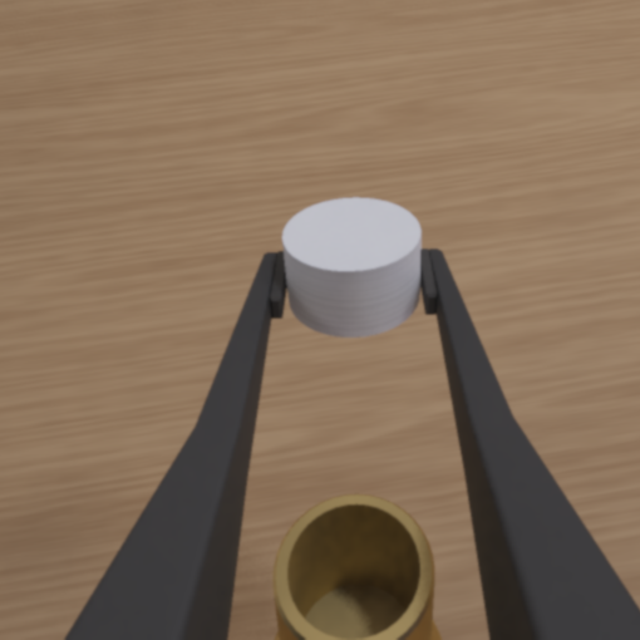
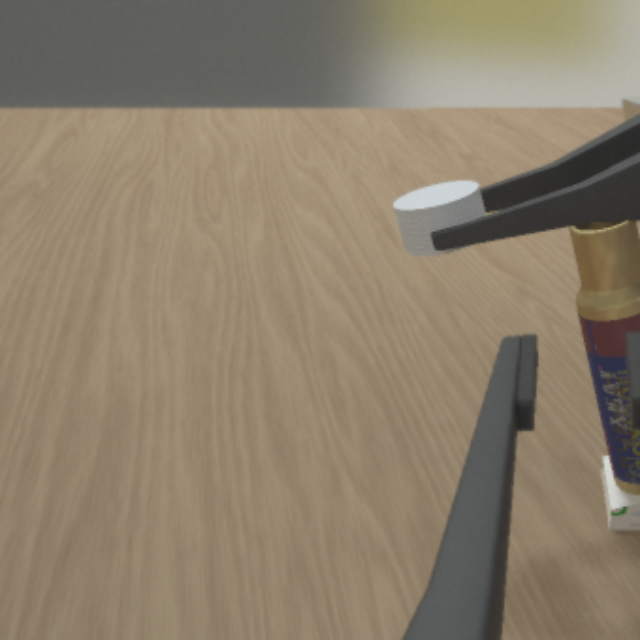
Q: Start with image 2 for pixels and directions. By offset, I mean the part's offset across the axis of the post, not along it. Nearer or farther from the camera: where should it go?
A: farther
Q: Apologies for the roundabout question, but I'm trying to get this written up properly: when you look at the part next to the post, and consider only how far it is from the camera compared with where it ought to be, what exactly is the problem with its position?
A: It's too close to the camera
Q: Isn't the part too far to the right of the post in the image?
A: No
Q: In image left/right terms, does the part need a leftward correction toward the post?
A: No
